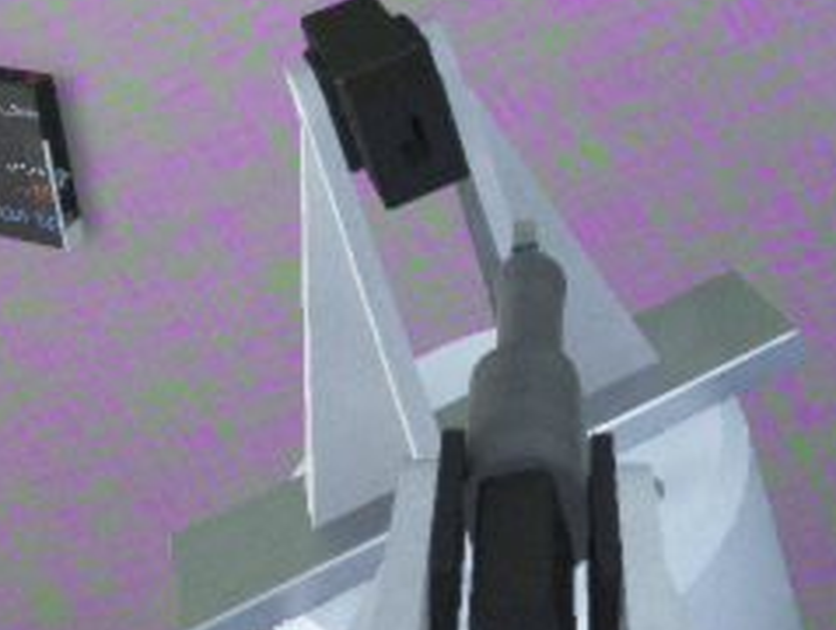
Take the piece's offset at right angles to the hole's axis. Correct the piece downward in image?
No
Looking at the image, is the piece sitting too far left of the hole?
No
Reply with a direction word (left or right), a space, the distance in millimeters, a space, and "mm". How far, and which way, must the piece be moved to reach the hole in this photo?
left 6.6 mm
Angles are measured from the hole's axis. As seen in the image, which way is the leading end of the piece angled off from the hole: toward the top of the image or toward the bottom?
top
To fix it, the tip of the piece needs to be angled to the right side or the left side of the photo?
It needs to be angled to the left side.
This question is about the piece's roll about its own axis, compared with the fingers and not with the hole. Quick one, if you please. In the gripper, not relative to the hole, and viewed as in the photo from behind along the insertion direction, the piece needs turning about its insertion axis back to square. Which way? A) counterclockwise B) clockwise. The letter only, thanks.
B
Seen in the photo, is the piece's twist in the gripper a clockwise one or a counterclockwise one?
It's a counterclockwise twist.
